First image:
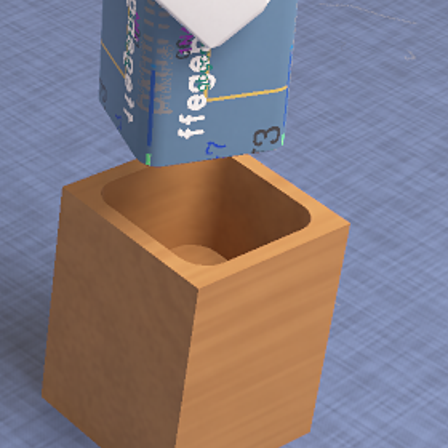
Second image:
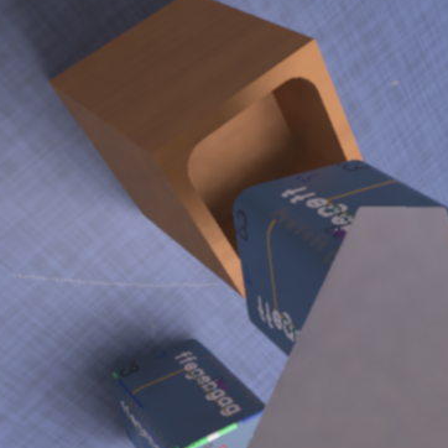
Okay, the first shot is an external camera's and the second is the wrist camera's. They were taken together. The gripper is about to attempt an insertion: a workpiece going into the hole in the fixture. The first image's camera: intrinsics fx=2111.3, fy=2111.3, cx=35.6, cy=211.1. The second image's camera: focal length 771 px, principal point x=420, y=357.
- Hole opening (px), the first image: x=205, y=204
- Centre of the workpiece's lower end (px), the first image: x=190, y=120
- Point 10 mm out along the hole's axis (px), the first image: x=211, y=168
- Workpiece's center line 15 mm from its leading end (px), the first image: x=194, y=60
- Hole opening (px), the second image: x=277, y=176
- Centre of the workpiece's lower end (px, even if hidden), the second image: x=309, y=244
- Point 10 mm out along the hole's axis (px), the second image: x=300, y=190
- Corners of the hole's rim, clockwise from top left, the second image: x=176, y=158, x=307, y=64, x=360, y=191, x=250, y=277
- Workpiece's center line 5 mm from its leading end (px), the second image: x=320, y=252
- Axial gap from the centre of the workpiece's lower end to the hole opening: 27 mm
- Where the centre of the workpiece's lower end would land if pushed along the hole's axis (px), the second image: x=248, y=203
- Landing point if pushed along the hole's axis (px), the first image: x=176, y=219
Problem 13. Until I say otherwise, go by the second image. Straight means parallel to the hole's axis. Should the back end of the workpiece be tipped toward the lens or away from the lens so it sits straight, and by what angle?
Away from the lens, 3°
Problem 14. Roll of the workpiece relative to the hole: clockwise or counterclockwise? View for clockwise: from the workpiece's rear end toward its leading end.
Clockwise
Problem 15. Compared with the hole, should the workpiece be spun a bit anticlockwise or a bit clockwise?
anticlockwise
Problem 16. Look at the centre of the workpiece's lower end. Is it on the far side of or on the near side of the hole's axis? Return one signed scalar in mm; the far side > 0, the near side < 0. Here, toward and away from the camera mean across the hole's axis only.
-3
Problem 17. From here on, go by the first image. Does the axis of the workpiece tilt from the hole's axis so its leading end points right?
Yes
